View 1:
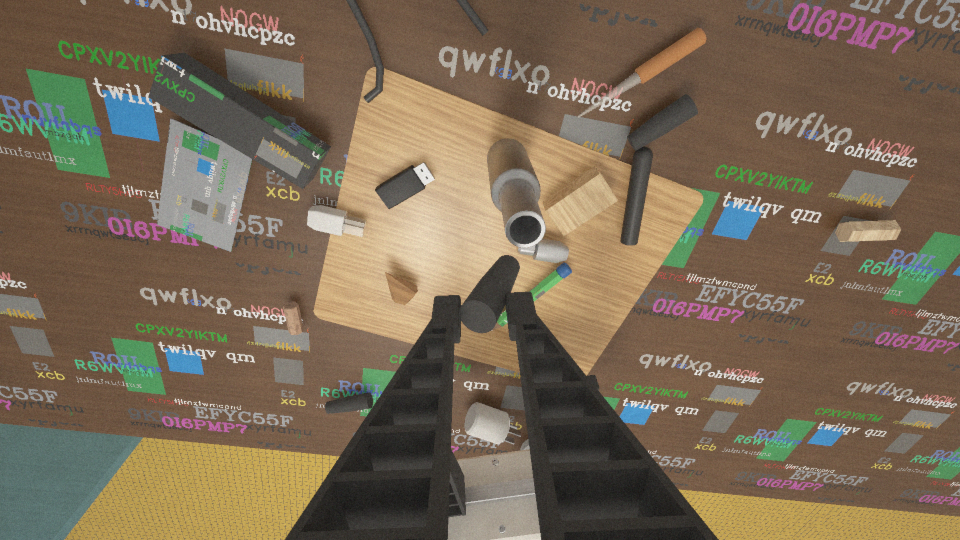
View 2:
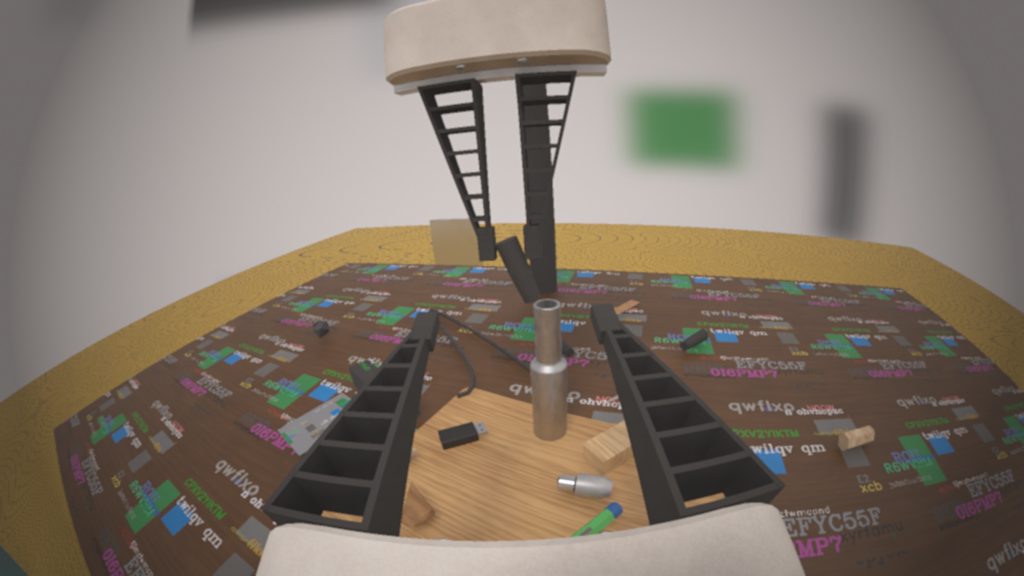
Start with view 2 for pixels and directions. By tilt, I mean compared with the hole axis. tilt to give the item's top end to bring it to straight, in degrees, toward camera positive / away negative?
+3°
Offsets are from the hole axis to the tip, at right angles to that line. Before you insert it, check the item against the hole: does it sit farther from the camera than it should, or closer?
Closer
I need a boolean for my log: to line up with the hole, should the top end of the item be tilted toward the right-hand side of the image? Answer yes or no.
yes
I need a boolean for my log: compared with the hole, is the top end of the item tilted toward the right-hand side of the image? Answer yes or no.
no
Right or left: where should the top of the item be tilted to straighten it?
right
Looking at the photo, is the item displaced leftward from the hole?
Yes
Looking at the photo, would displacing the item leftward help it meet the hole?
No
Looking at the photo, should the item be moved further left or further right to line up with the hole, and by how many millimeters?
Further right, 9.8 mm
